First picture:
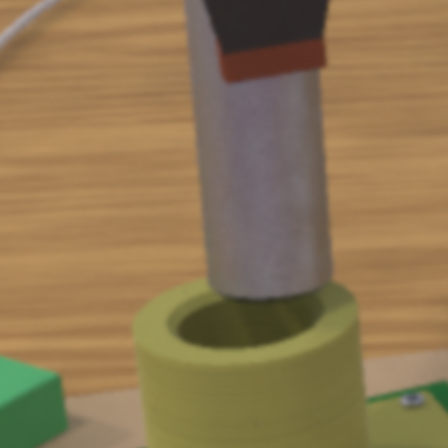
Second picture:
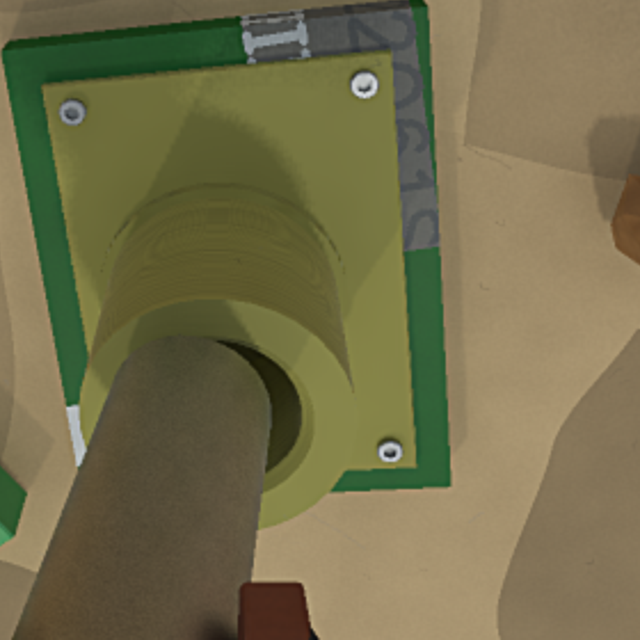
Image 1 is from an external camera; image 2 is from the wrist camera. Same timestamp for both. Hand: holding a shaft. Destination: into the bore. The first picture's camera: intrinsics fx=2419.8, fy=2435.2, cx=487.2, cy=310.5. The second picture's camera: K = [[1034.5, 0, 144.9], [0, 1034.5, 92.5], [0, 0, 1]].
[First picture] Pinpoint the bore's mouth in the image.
(245, 315)
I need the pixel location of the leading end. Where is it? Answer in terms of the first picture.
(271, 287)
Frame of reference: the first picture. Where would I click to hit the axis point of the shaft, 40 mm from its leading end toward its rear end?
(257, 97)
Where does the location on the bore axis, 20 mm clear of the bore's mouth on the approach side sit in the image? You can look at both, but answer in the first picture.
(235, 225)
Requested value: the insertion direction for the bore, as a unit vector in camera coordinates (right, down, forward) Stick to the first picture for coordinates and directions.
[0.06, 0.91, 0.41]
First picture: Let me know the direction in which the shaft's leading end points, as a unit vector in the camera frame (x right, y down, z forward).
[0.04, 0.95, 0.32]
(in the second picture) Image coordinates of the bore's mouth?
(216, 421)
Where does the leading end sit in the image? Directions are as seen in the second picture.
(191, 400)
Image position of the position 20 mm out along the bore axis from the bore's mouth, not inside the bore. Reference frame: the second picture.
(212, 505)
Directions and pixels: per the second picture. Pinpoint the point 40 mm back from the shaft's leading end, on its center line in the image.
(145, 580)
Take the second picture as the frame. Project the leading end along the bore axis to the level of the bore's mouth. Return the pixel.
(192, 387)
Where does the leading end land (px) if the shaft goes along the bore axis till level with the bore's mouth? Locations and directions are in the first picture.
(273, 303)
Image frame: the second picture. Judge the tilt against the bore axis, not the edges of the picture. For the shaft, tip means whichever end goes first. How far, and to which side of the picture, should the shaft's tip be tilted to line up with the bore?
5° to the left
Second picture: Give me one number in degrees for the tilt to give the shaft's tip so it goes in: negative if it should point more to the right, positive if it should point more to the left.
+5°
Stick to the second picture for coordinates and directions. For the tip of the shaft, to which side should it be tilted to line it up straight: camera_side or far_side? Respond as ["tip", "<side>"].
["tip", "camera_side"]
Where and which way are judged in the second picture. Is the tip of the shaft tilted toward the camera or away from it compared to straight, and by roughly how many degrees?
Away from the camera, 2°
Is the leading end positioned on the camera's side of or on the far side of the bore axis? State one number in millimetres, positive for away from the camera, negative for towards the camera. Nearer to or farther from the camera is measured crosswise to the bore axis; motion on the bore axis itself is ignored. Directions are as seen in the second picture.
-6.3
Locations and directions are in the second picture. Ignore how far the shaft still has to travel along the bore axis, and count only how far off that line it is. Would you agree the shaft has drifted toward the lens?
Yes
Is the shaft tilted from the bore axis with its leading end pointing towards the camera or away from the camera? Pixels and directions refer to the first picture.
Towards
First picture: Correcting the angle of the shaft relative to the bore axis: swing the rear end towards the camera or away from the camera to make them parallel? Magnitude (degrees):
Towards, 6 deg
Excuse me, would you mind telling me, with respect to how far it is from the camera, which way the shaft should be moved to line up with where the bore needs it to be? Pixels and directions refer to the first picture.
Nearer the camera
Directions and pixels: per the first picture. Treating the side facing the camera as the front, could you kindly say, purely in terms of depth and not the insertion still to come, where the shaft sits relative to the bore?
Behind it
